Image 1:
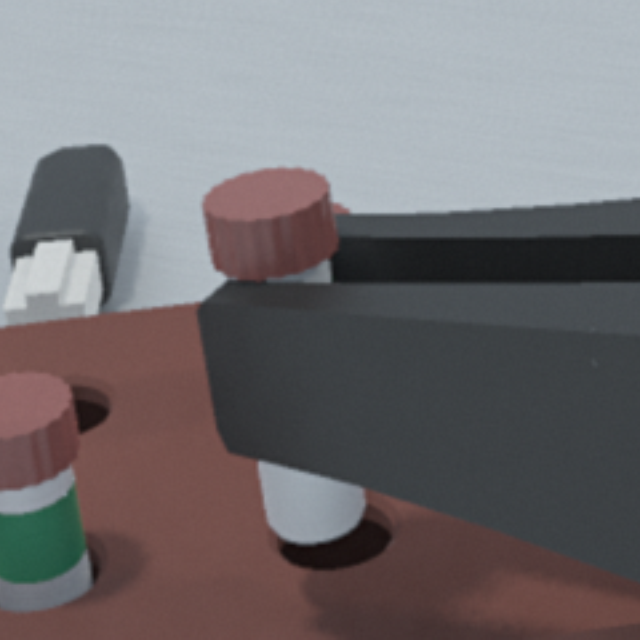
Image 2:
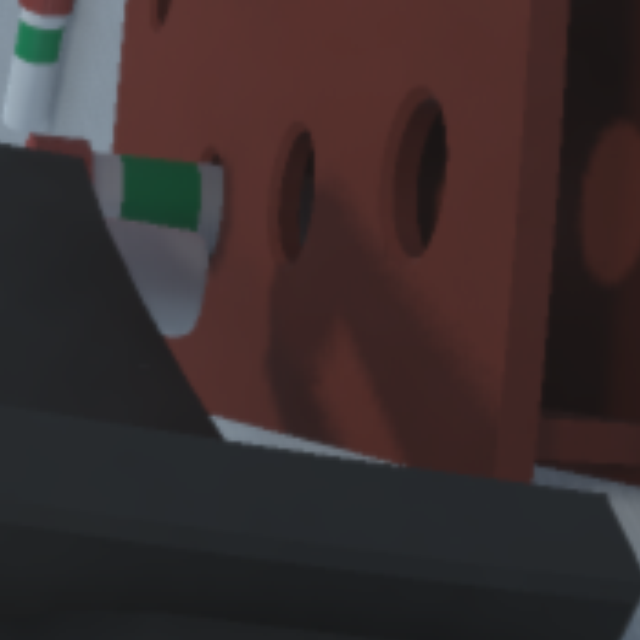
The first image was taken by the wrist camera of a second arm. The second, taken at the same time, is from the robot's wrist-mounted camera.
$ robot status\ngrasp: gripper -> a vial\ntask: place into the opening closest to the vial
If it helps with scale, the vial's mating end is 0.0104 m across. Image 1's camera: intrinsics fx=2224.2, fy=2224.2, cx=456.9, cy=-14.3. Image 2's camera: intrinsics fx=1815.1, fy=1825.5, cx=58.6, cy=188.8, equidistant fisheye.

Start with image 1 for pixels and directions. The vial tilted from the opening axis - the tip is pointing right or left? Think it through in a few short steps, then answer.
Tip at [317, 517]
30 mm back along its center line: [276, 260]
If it were straight, that would be at [286, 268]
The difference has a component of 8.8 px left
At about 9.98 px/mm, that's 8.8 / 9.98 = 0.9 mm
Its back end leans asin(0.9 / 30) = 2° that way, so its tip points right
=> right
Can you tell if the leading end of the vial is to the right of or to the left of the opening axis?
left
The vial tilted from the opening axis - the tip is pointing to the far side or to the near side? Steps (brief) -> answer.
If it were straight, the vial would be seen about 55° from end-on
It's seen about 59° from end-on
Its back end leans 59 - 55 = 4° to the far side, so its tip points to the near side
=> near side
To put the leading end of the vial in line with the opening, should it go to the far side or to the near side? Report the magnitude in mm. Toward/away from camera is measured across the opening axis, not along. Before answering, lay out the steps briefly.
Image 1: tip at [317, 517], opening at [334, 528]
Image 2: tip at [194, 285], opening at [290, 195]
Let g be the gap along the axis, d the offset away from image 1's camera, and s the offset to the right in image 1
s ≈ -1.6 mm
In image 1 it looks 1.4 mm out along the axis: 0.81 g + 0.58 d = 1.4
In image 2 it looks 9.7 mm across the axis (down is positive): -1.0 d - 0.1 s = 9.7
Solving: g = 8.6 mm, d = -9.5 mm
=> 9.5 mm to the far side
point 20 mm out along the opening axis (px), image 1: [315, 374]
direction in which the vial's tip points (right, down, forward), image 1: [0.12, 0.94, 0.31]
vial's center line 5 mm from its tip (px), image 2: [144, 277]
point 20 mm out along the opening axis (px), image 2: [91, 174]
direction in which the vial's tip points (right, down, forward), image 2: [0.98, 0.17, 0.14]
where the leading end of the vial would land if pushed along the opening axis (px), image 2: [277, 293]
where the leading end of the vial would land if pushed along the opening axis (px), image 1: [325, 584]
